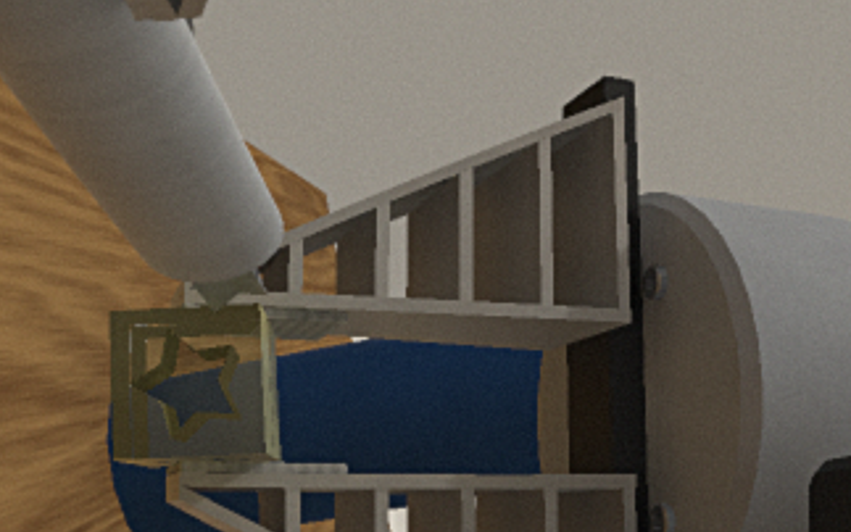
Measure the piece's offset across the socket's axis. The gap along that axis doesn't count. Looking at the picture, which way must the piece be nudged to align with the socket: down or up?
Down

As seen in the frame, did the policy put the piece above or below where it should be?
Above

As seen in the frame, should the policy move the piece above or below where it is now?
Below

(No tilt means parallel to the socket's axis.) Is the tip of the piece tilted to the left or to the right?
The tip is tilted to the right.

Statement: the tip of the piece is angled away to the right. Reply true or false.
true

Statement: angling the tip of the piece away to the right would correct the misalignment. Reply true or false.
false

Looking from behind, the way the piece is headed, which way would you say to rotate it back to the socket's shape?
Counterclockwise.

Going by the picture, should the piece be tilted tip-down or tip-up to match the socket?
tip-up

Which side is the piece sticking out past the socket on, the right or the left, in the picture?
right

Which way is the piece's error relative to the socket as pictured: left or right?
Right

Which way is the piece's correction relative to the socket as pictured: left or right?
Left
